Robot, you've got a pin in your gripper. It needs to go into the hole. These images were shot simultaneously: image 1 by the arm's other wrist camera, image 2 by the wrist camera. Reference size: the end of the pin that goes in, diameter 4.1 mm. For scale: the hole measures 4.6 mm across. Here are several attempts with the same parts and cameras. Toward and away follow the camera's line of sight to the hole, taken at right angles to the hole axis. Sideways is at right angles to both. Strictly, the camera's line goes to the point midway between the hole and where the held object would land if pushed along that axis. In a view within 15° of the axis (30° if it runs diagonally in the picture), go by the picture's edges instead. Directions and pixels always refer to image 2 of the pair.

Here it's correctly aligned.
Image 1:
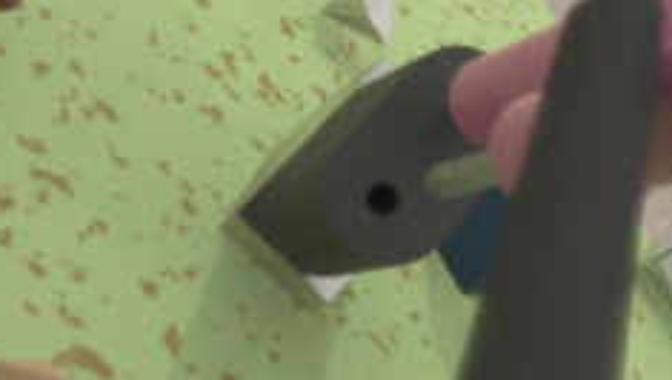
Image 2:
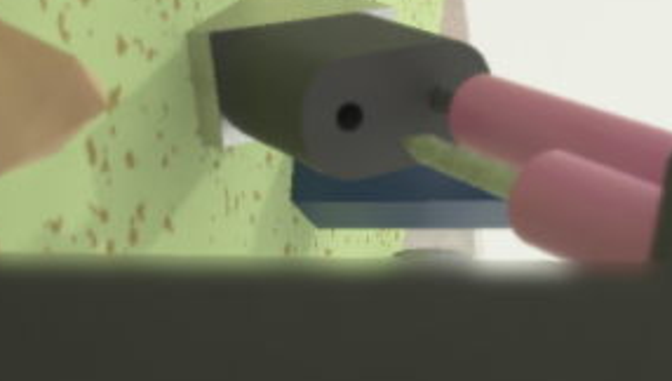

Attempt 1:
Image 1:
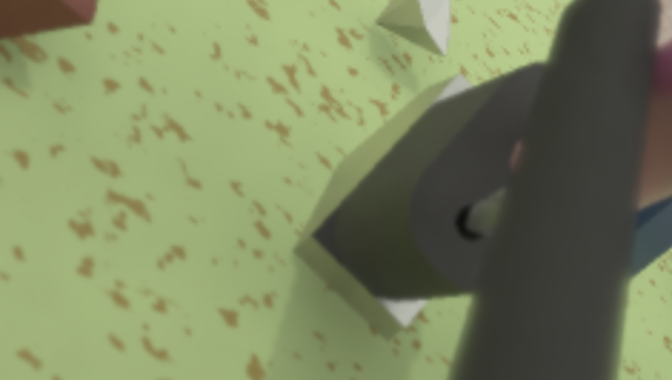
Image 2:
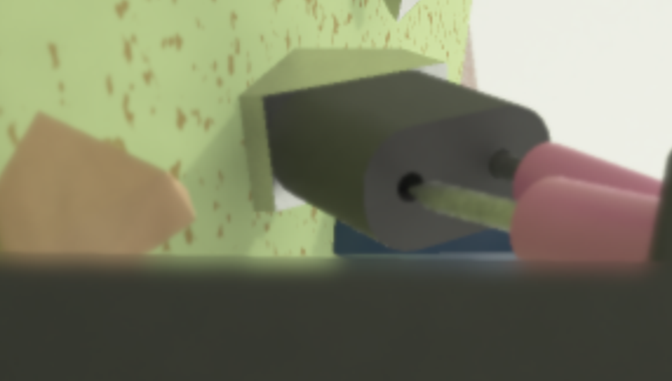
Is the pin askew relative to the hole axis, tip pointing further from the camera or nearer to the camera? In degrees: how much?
4 deg further

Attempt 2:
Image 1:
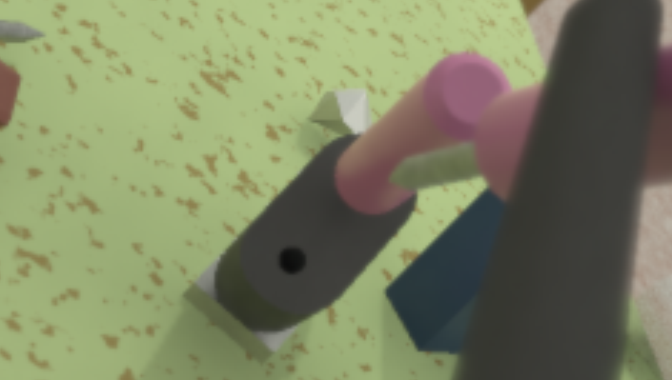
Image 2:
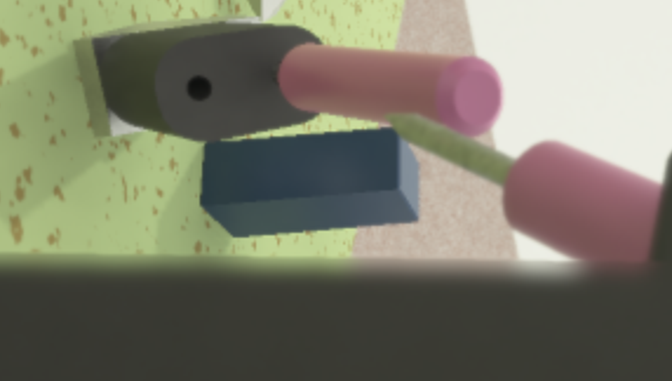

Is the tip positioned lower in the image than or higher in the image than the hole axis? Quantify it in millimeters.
0 mm

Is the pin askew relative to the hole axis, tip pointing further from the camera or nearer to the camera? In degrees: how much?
6 deg nearer

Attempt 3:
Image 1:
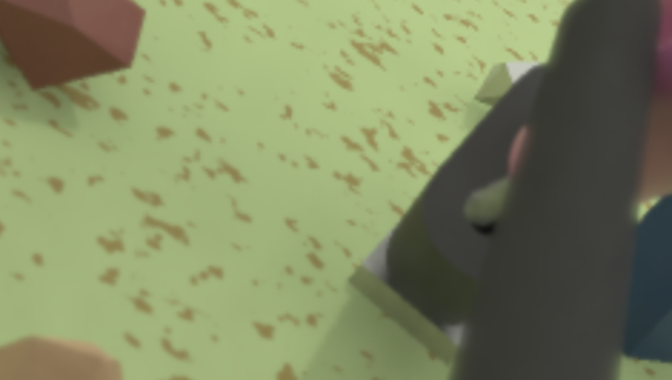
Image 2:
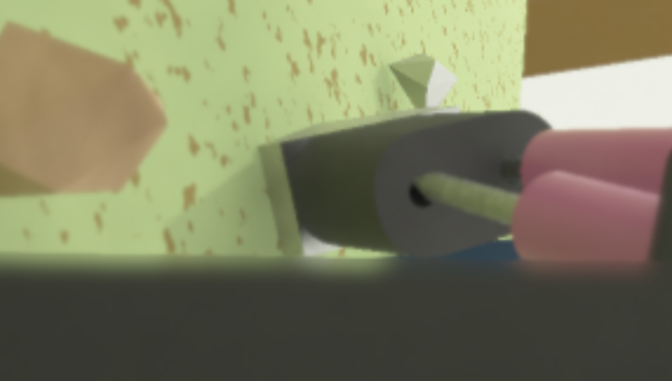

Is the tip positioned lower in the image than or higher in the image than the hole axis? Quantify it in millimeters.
2 mm higher

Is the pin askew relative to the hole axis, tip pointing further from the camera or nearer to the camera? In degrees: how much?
2 deg nearer

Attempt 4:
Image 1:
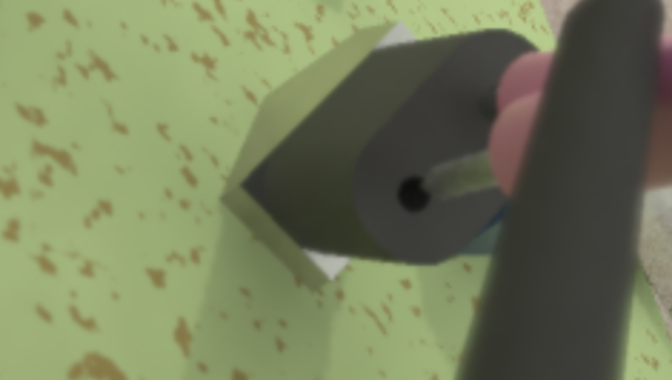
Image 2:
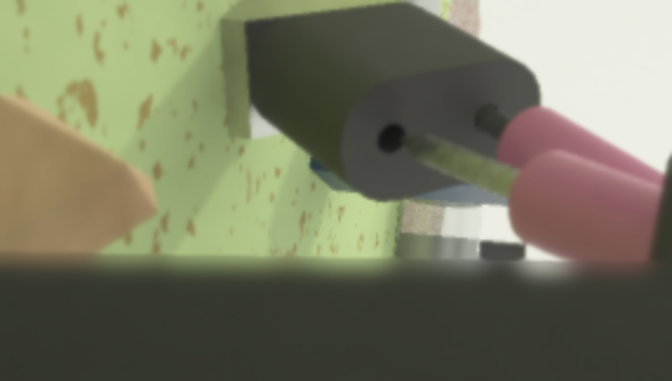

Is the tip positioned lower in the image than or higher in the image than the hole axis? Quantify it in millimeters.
1 mm higher

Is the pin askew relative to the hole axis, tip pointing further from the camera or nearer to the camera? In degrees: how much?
5 deg further
